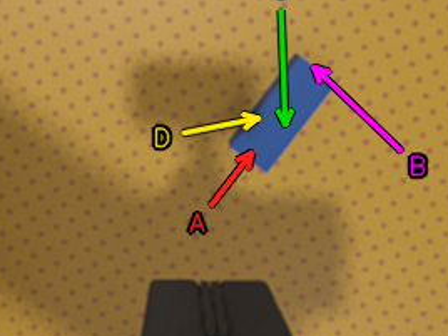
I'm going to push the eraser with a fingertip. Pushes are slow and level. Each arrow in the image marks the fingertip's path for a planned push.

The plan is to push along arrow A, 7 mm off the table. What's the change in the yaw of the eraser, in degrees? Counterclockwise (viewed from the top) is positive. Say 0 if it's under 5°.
0
